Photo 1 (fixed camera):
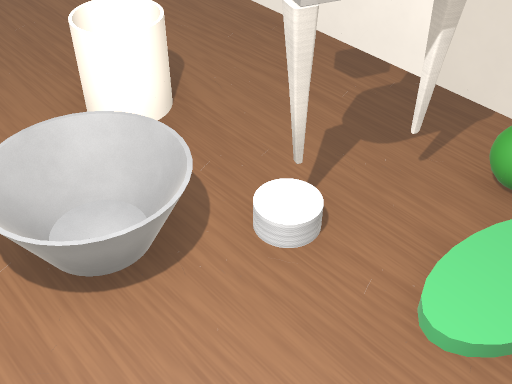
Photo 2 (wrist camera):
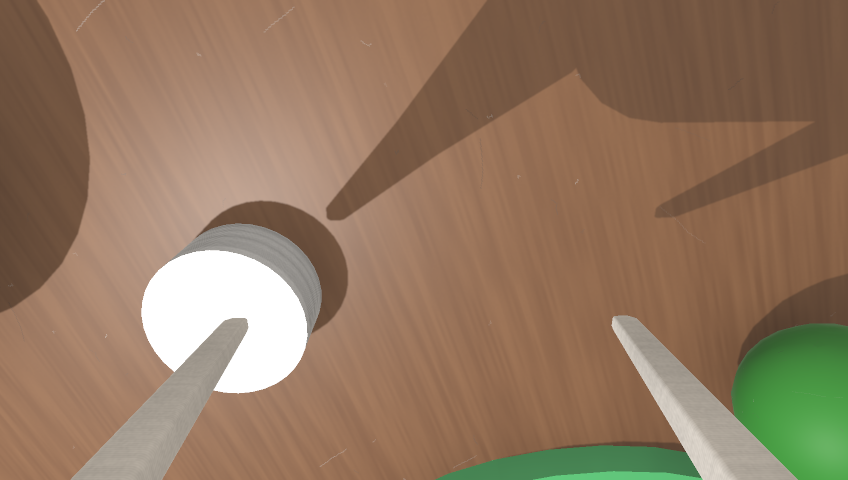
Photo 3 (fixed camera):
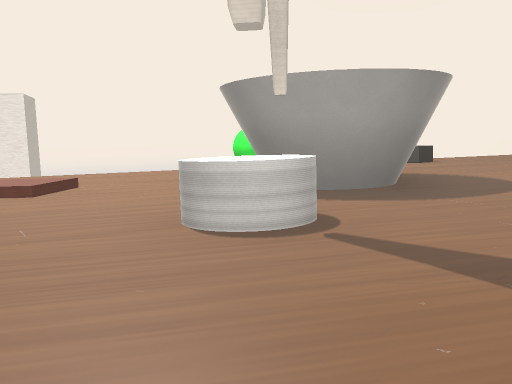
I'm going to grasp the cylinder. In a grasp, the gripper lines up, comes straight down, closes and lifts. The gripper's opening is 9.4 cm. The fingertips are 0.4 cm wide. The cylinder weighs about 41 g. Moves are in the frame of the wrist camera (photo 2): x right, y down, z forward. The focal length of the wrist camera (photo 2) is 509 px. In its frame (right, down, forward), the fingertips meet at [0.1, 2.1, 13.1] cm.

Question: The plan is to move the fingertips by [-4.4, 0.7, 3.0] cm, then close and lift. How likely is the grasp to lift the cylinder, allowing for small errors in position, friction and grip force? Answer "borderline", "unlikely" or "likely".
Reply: likely
